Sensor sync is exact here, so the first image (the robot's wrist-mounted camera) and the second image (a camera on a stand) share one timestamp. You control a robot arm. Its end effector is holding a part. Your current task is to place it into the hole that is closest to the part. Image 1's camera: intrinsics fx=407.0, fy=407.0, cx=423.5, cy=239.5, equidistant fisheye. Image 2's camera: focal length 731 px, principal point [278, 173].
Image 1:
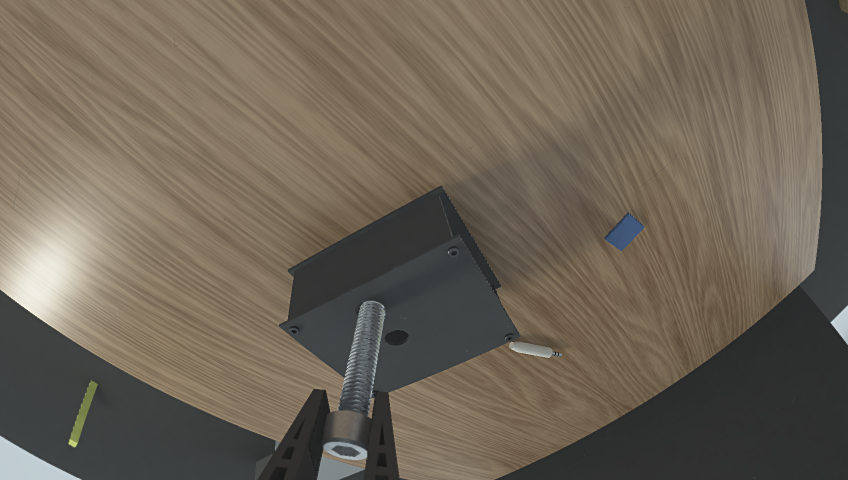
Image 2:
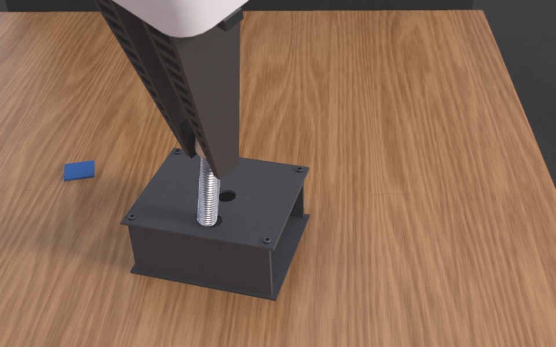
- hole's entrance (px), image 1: [368, 310]
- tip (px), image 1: [373, 308]
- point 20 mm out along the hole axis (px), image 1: [371, 344]
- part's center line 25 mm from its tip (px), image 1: [364, 352]
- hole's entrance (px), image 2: [212, 220]
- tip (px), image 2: [207, 219]
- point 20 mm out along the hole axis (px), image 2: [209, 194]
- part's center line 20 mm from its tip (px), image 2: [208, 196]
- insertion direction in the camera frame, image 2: [0.03, 0.81, 0.59]
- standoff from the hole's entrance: 1 mm
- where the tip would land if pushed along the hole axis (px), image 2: [207, 221]
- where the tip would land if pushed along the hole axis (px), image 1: [373, 306]
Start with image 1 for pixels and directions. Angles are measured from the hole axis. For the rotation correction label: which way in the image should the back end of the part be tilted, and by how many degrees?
Right, 11°
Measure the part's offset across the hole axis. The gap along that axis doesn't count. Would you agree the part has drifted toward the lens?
Yes
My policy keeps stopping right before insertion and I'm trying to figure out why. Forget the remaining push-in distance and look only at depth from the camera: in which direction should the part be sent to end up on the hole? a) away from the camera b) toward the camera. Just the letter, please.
a
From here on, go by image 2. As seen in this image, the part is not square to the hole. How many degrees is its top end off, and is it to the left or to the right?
7 degrees, to the right
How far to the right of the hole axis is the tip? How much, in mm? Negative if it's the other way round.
-3
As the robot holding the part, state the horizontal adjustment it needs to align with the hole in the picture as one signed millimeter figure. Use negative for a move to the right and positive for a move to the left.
-3 mm
